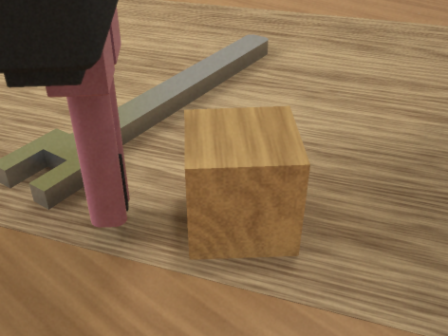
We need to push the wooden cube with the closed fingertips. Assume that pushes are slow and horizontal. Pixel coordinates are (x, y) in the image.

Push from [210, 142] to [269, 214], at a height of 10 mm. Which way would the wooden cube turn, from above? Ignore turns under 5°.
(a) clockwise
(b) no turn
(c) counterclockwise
a
